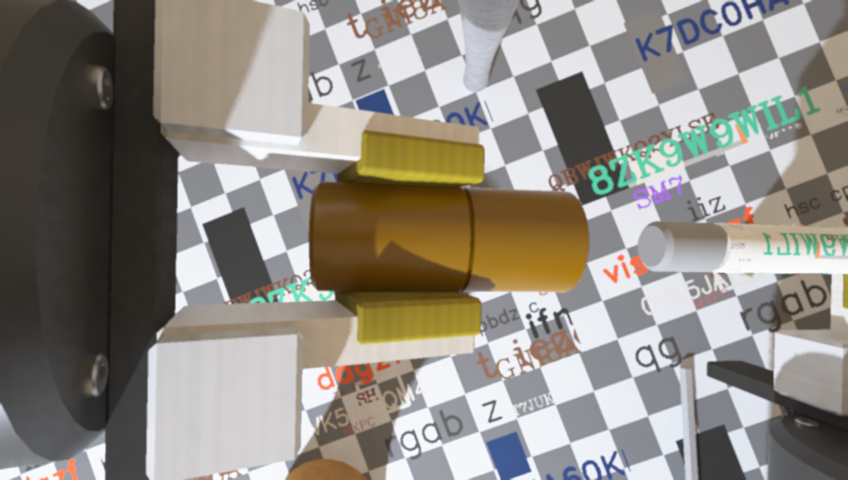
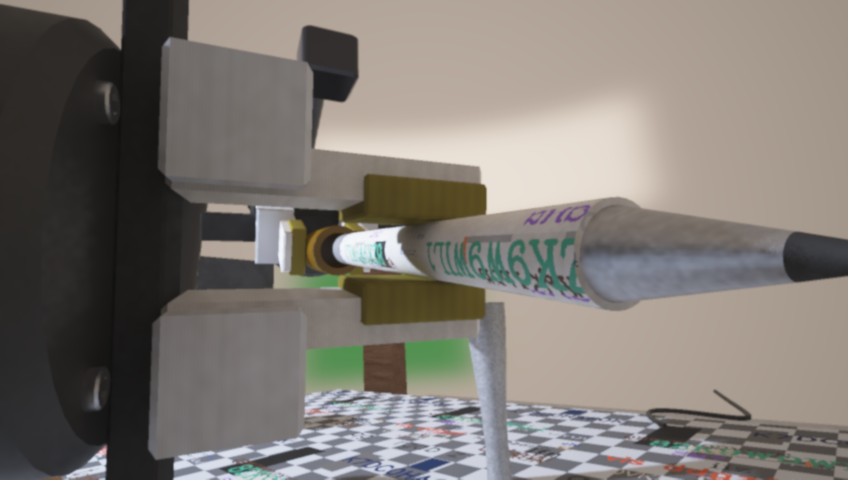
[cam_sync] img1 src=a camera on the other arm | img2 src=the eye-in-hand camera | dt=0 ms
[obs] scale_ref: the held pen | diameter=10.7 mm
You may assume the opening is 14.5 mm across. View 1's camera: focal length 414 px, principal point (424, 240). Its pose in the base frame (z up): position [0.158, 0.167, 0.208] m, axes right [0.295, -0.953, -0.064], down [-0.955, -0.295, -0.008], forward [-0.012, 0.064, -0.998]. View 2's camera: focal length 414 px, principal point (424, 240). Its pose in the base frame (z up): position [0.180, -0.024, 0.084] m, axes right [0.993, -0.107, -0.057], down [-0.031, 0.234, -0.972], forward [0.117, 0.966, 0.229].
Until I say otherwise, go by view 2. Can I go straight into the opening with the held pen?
Yes. It's lined up and straight, so push it straight in.
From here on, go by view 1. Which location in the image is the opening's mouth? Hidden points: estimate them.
(563, 241)
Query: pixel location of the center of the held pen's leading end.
(651, 246)
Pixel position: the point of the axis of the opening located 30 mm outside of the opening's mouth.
(693, 244)
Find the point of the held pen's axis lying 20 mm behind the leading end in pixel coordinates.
(733, 247)
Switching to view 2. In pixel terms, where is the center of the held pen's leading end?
(347, 248)
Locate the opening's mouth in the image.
(338, 250)
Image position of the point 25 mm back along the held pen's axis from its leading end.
(364, 249)
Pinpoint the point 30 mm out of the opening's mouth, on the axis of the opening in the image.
(355, 250)
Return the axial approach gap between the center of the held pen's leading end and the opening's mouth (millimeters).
19.5
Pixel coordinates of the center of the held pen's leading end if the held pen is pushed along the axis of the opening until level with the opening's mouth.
(337, 249)
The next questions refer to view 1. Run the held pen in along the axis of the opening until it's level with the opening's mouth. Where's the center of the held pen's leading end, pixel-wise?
(564, 244)
